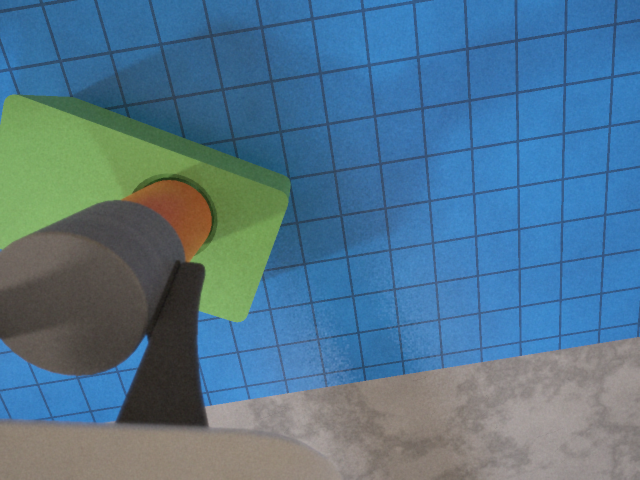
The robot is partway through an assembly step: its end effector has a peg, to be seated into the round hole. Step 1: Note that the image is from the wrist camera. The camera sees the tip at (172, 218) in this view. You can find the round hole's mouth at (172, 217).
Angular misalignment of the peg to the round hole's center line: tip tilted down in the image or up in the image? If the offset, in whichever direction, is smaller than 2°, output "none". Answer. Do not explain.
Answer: none
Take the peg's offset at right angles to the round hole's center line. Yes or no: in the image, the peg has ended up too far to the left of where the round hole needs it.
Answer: No
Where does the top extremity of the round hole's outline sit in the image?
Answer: (168, 178)
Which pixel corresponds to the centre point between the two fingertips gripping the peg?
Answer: (111, 262)
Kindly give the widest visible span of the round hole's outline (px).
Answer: 84 px
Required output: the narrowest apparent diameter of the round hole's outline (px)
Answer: 75 px
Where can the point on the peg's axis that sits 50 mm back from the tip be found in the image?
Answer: (121, 262)
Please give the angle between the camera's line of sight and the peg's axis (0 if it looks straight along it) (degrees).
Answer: 22°
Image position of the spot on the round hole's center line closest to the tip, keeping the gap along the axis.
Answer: (171, 219)
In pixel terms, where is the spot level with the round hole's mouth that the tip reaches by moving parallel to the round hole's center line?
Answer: (174, 217)
